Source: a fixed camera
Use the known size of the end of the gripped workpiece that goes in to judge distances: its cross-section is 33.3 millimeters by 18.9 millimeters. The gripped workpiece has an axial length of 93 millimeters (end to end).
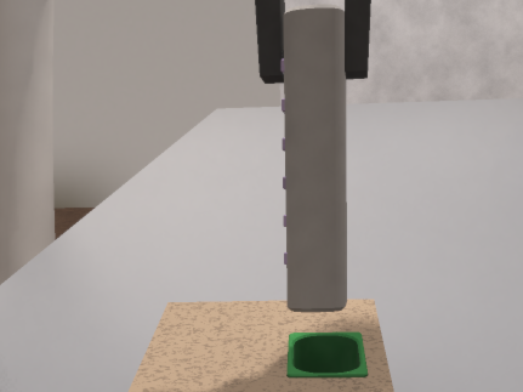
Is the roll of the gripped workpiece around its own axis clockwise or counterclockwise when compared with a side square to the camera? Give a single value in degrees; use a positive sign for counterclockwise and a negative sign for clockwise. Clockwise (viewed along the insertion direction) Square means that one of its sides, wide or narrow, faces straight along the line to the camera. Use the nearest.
-3
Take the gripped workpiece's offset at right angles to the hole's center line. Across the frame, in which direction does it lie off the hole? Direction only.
left
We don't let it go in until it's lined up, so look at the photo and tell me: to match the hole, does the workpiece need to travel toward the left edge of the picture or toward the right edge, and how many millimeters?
Toward the right edge, 2.7 mm
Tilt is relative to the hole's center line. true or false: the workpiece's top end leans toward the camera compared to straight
false
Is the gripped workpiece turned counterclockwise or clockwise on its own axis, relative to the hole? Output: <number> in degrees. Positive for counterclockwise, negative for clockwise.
-4
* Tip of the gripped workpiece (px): (317, 307)
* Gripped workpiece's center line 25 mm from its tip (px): (317, 232)
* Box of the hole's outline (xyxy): [293, 333, 360, 372]
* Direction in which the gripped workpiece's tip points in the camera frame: [0.03, 0.99, 0.15]
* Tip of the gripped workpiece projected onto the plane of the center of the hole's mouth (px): (318, 352)
